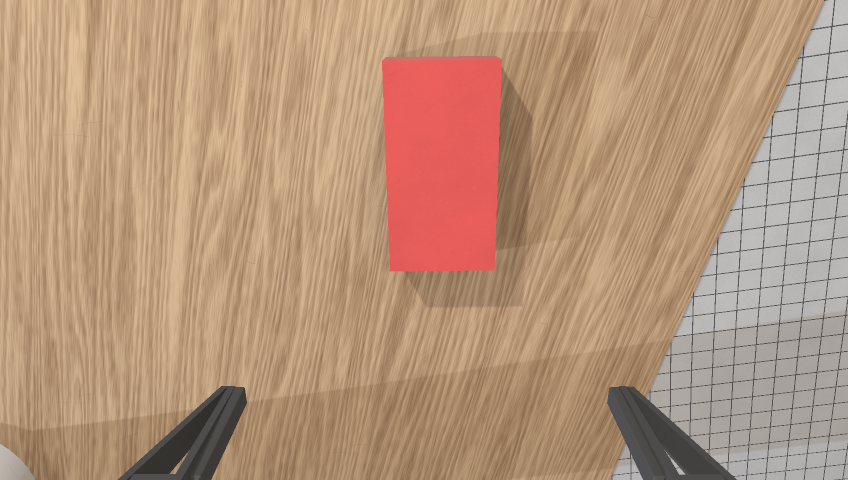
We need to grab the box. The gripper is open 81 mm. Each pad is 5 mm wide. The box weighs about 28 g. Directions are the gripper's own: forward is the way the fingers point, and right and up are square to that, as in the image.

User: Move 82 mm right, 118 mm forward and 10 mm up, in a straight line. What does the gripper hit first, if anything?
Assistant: Nothing
